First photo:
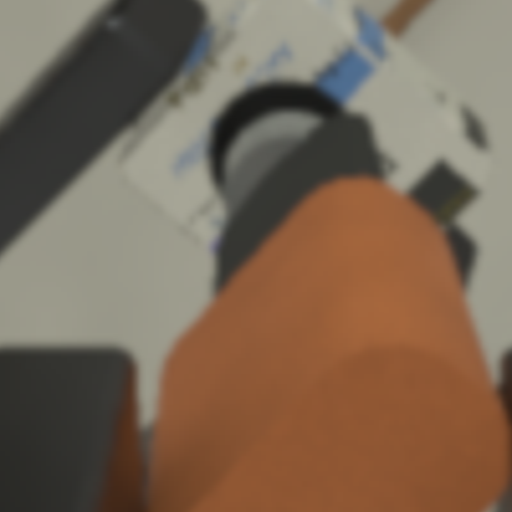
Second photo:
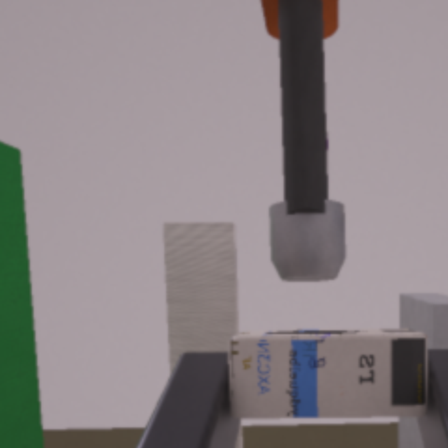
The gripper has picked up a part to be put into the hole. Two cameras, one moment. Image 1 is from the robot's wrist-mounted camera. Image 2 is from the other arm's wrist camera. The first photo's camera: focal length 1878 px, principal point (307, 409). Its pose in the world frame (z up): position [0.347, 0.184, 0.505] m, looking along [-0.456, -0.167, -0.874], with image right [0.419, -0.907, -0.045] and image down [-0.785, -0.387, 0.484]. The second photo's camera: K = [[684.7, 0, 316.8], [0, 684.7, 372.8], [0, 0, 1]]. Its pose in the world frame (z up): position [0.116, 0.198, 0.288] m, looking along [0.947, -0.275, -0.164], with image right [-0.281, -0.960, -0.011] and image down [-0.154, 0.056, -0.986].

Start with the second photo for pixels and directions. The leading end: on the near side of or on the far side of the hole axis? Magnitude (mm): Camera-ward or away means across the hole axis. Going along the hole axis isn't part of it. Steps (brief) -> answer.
The second photo: leading end at (309, 278), hole at (312, 332)
The first photo: leading end at (290, 169), hole at (284, 155)
Let g be the gap along the axis, d the offset away from the second photo's camera, and s the offset to the right in the second photo
s ≈ -0.6 mm
In the second photo it looks 11.7 mm out along the axis: 1.0 g + 0.04 d = 11.7
In the first photo it looks 1.7 mm out along the axis: 0.32 g - 0.75 d + 0.58 s = 1.7
Solving: g = 11.6 mm, d = 2.2 mm
So: 2.2 mm to the far side

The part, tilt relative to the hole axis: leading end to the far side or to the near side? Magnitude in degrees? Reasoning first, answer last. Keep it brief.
Leading end at (309, 278)
50 mm back along its center line: (301, 47)
If it were straight, that would be at (305, 40)
The difference has a component of 6.5 px to the far side
At about 1.78 px/mm, that's 6.5 / 1.78 = 3.7 mm
Its tail end leans asin(3.7 / 50) = 4° that way, so its leading end points to the near side
So: 4° to the near side
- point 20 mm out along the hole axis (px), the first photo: (282, 207)
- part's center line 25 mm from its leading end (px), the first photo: (295, 226)
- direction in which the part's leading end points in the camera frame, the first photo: [-0.03, -0.38, 0.93]
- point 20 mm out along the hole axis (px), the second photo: (311, 239)
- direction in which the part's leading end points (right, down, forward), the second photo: [0.03, 1.00, 0.03]
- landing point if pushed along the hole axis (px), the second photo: (309, 332)
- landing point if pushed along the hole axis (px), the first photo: (291, 140)
